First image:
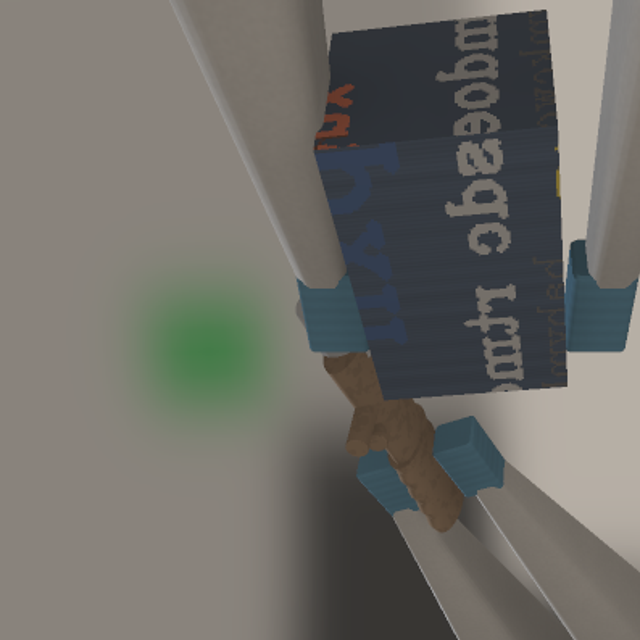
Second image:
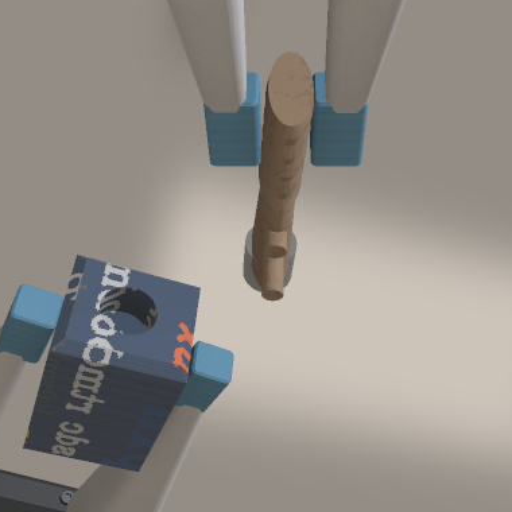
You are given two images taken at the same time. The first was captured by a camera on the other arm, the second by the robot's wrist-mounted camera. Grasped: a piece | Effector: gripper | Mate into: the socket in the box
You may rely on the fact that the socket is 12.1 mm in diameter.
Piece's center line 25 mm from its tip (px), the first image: [383, 397]
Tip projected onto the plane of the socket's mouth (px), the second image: [262, 281]
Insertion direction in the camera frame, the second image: [-0.36, 0.60, 0.72]
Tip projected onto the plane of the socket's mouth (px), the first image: [317, 283]
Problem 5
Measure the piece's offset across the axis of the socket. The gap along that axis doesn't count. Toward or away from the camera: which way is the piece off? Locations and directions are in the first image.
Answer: Away from the camera
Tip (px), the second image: [267, 273]
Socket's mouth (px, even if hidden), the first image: [480, 343]
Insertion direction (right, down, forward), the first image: [-0.11, -0.58, -0.81]
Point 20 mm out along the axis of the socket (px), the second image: [151, 250]
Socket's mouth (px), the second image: [129, 310]
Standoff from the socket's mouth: 3.1 mm
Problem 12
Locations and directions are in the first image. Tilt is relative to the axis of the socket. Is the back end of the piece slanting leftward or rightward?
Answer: It slants rightward.
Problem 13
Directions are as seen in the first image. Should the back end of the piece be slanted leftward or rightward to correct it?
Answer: It should be slanted leftward.
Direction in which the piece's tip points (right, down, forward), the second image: [-0.09, 0.54, 0.84]
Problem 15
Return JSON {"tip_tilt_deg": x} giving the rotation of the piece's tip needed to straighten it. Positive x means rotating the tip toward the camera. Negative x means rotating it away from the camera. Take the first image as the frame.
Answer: {"tip_tilt_deg": 11.0}
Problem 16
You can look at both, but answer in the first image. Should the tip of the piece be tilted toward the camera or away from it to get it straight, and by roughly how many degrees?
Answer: Toward the camera, 11.0°
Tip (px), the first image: [322, 296]
